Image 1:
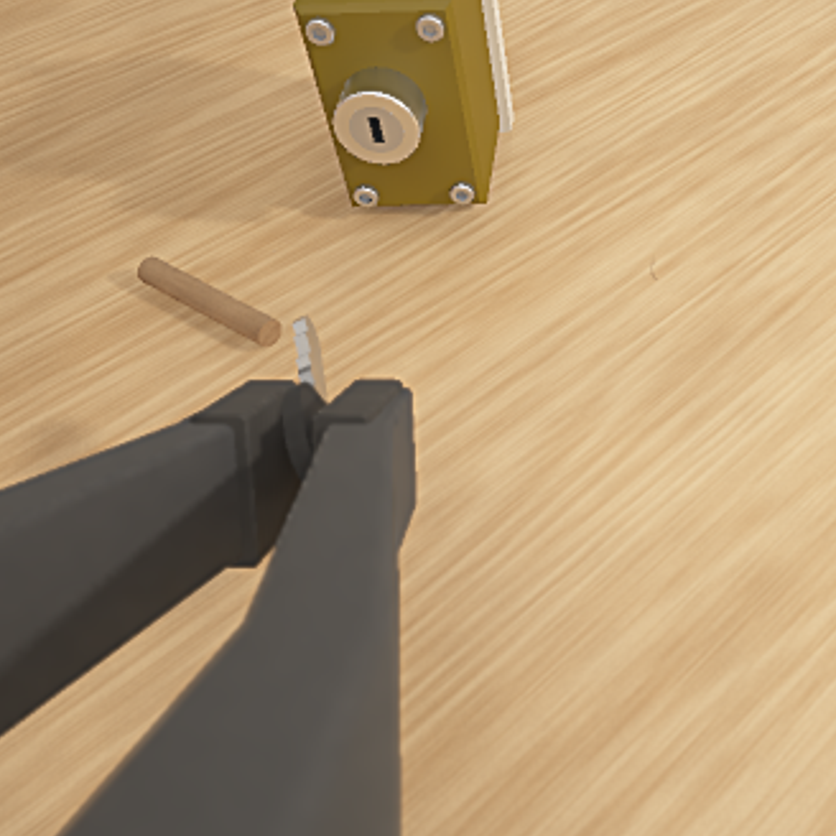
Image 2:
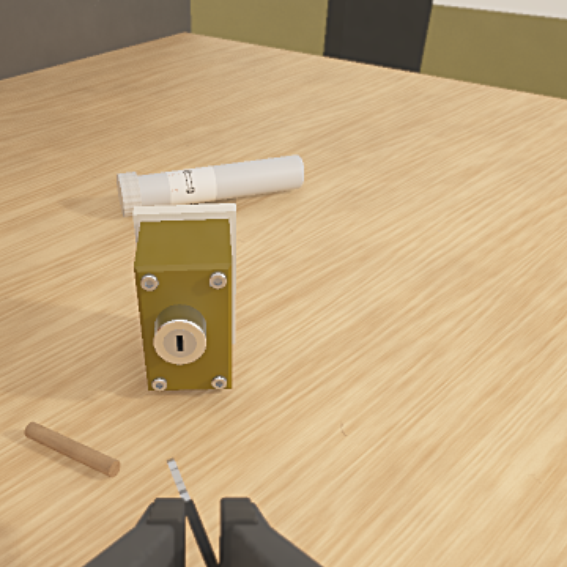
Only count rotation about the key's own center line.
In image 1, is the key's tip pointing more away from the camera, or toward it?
Away

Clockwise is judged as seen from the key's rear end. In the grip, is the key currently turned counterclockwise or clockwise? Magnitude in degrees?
Counterclockwise, 13 degrees
